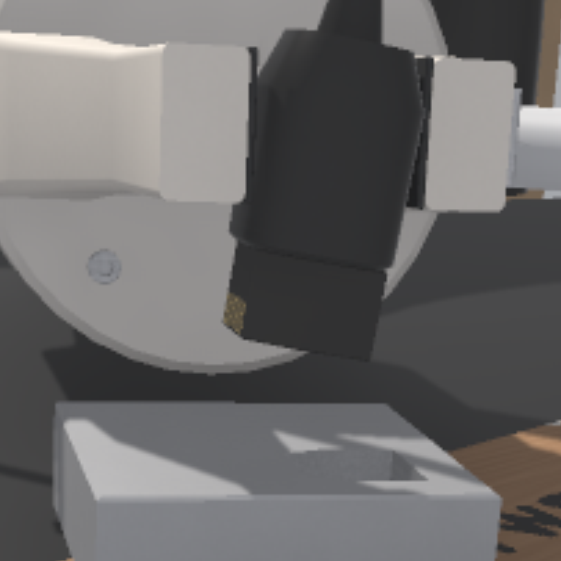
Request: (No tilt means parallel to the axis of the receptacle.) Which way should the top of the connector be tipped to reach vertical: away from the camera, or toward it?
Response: toward
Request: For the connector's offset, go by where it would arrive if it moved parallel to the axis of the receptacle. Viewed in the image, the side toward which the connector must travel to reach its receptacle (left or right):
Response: Right
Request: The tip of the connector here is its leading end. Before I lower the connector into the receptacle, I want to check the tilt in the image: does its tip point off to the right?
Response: No
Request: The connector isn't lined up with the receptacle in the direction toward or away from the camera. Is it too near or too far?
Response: Too near
